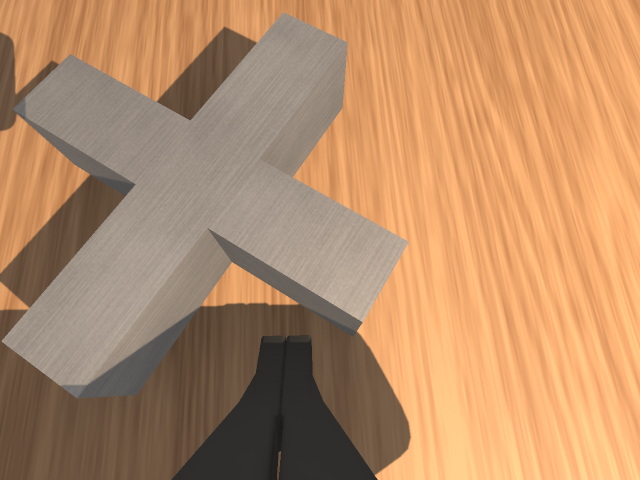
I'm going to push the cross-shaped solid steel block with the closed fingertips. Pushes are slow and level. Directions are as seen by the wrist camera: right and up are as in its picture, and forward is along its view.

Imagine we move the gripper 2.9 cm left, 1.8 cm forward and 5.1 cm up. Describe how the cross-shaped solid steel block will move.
It slides along with almost no turn.

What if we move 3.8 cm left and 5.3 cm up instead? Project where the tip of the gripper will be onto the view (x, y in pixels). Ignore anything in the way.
[163, 181]
